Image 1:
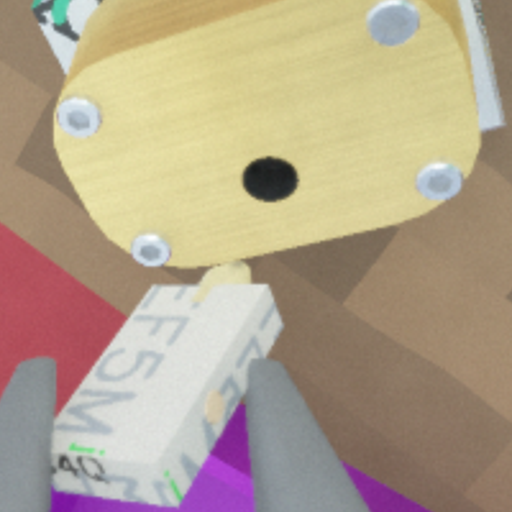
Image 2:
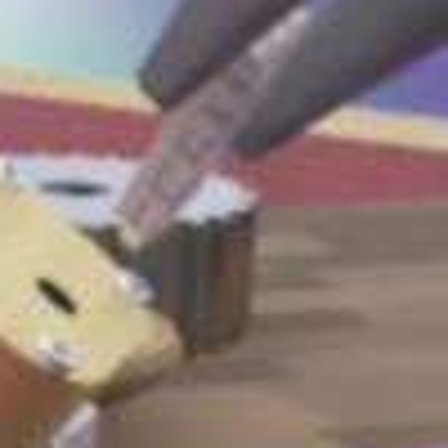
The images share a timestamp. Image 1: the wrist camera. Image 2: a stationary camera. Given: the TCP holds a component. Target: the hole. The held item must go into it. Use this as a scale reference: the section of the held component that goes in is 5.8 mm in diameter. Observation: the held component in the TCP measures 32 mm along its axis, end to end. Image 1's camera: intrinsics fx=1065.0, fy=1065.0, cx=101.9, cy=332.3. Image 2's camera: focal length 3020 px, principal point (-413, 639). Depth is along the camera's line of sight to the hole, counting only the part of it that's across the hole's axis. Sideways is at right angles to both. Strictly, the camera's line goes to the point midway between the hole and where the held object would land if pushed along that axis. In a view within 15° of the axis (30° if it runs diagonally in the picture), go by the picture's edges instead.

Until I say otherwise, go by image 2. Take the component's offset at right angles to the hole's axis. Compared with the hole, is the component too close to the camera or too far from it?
Too close
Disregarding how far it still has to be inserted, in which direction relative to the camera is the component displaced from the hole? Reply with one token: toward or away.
toward
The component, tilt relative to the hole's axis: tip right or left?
Right
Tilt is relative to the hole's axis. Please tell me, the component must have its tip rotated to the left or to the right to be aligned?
To the left.
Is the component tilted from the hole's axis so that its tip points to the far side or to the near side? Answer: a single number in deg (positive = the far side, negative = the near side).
17
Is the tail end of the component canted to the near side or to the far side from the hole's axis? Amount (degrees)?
Near side, 17°
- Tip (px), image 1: (240, 269)
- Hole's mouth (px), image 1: (270, 179)
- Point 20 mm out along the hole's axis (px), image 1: (259, 299)
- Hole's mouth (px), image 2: (57, 296)
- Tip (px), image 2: (131, 242)
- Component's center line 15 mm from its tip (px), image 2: (192, 143)
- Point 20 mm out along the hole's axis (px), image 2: (170, 169)
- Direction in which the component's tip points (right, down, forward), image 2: [-0.32, 0.63, 0.71]
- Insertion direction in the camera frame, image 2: [-0.56, 0.67, 0.49]
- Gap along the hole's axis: 11.8 mm
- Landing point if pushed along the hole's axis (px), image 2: (64, 316)
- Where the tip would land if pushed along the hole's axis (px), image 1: (247, 202)
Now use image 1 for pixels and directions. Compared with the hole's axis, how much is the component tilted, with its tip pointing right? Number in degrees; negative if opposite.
19
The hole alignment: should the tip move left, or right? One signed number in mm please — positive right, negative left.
2.3
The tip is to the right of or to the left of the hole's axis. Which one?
Left
